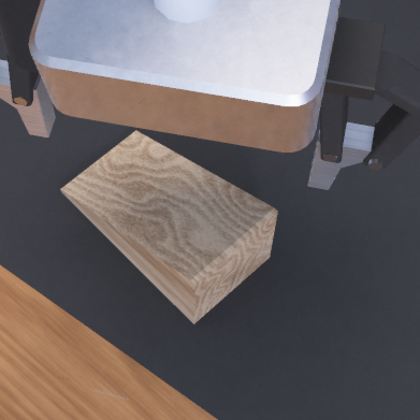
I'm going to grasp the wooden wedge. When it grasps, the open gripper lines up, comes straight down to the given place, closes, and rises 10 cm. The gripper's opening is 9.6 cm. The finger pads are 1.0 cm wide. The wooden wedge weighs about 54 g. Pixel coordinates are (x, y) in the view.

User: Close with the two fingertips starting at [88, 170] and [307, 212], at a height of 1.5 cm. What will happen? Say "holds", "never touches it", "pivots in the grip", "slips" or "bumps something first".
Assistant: slips
